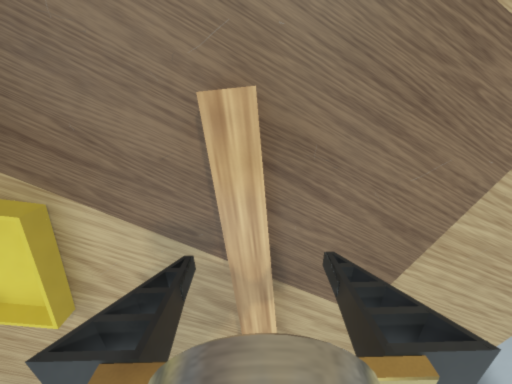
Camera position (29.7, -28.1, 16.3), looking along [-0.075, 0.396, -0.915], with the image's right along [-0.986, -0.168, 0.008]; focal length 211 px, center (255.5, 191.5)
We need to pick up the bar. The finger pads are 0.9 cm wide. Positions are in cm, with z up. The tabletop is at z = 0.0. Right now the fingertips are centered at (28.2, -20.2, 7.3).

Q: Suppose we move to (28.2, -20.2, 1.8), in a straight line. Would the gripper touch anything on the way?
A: No

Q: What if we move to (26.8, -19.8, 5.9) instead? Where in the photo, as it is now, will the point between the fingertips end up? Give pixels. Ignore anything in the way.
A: (278, 251)

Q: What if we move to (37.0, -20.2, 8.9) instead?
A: (64, 260)

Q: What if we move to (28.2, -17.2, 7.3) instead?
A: (250, 299)

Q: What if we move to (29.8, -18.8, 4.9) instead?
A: (230, 248)

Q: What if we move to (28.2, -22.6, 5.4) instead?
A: (265, 205)

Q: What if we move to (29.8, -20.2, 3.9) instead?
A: (234, 222)

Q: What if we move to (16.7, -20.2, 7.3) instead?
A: (451, 284)
